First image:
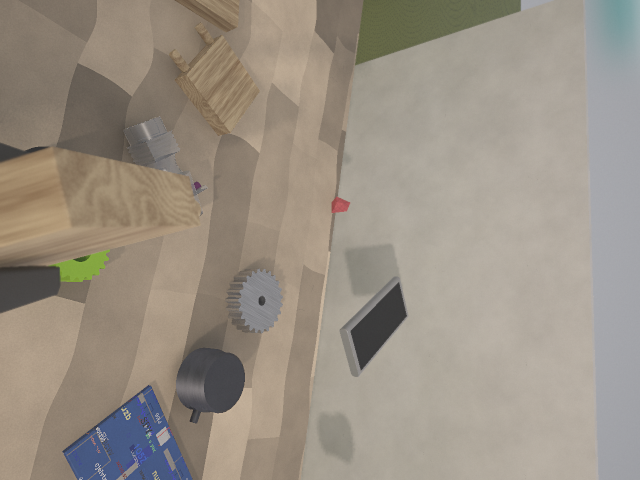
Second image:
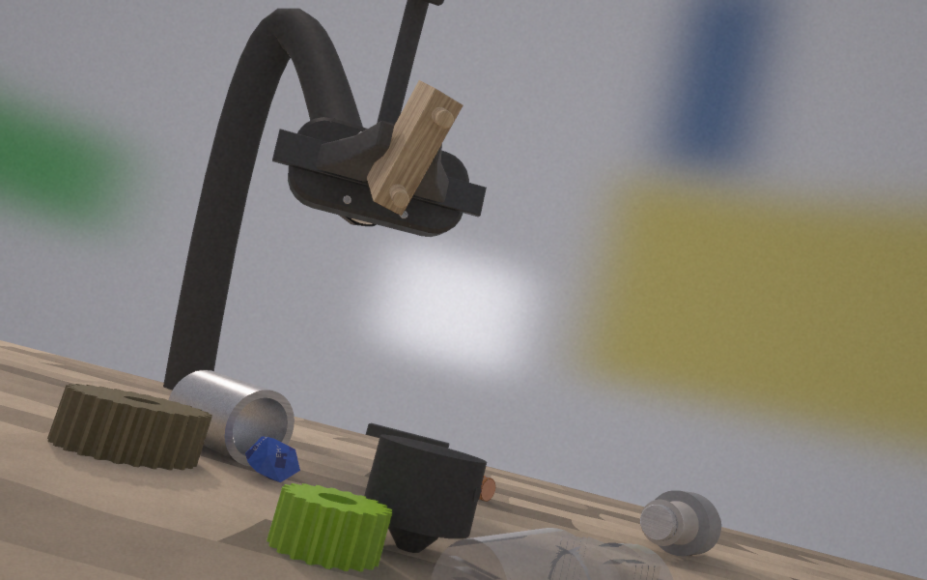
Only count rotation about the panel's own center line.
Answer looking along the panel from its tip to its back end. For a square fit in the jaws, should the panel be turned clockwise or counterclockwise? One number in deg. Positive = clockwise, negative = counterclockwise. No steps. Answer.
-13
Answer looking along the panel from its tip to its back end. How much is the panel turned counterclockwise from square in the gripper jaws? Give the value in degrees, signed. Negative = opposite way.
-13
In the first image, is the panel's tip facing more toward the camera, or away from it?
Away
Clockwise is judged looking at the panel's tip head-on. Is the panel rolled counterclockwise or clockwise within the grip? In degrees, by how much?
13 deg clockwise
